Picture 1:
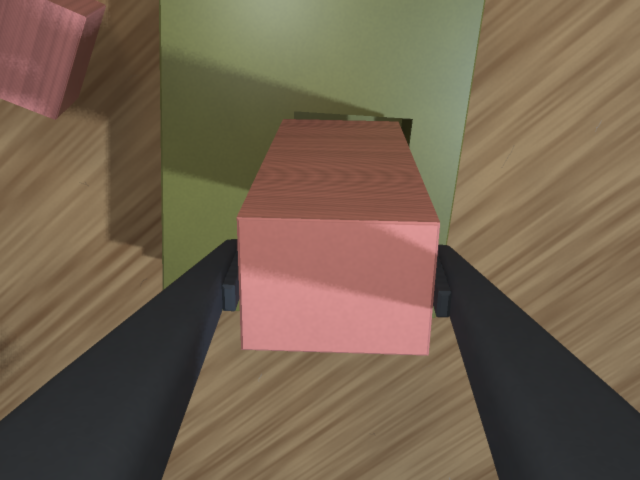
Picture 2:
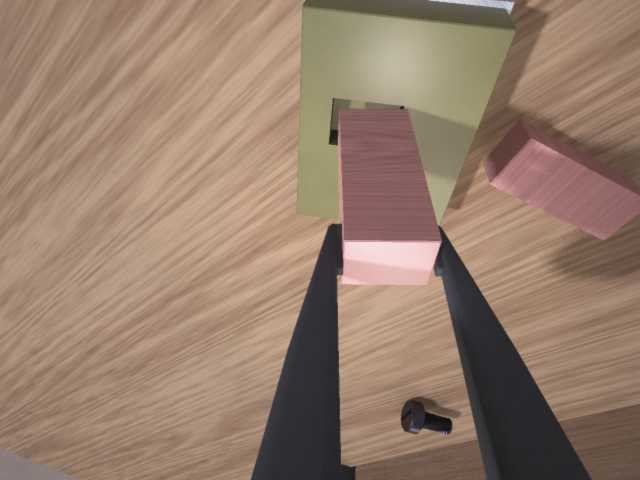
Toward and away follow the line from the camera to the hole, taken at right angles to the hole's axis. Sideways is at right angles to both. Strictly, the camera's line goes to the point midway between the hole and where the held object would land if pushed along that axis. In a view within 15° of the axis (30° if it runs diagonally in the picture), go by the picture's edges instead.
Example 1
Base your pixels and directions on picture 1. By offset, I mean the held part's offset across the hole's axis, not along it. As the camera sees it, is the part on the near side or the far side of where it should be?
the near side
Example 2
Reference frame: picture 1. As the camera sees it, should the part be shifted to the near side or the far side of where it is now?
the far side
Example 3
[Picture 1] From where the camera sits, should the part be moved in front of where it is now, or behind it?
behind
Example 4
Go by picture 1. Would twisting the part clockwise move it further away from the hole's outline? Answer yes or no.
No
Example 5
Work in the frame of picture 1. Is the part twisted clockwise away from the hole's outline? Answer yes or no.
No
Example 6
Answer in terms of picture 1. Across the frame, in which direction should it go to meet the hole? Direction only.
right
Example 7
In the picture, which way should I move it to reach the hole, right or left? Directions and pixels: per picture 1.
right
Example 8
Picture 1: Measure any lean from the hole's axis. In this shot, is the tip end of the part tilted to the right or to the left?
It's tilted to the right.
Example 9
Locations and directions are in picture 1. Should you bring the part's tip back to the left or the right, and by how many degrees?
The left, 5°
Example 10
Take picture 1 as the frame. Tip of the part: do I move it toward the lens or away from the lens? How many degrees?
Toward the lens, 3°
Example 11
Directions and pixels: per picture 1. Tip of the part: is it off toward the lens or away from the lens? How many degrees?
Away from the lens, 3°
